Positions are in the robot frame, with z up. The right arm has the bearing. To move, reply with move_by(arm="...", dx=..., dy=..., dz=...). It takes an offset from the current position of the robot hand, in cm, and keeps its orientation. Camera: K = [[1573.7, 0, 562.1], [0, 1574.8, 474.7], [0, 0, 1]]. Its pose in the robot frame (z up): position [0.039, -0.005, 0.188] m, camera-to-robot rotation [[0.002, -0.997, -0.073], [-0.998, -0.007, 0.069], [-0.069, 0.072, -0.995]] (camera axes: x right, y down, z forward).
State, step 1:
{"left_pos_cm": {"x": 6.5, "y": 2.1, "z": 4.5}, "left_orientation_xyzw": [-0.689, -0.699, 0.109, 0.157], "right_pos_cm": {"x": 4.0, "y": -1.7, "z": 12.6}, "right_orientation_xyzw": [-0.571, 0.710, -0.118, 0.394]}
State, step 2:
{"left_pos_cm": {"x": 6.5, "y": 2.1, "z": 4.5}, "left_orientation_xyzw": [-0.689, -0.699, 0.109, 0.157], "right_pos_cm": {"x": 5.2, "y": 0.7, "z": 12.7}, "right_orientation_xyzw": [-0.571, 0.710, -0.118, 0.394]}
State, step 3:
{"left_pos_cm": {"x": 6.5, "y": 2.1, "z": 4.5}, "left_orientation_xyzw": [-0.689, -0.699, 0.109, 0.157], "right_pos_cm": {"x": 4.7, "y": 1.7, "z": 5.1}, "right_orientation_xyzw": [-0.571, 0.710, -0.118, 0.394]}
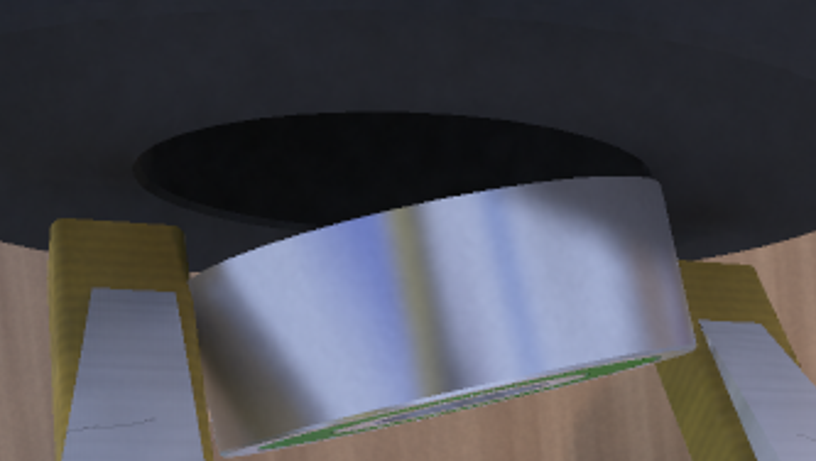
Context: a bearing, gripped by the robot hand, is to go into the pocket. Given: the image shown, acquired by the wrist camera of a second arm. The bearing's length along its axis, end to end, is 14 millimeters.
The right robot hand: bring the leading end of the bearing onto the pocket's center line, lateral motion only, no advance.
move_by(arm="right", dx=0.0, dy=0.2, dz=0.1)
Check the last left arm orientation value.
[-0.689, -0.699, 0.109, 0.157]
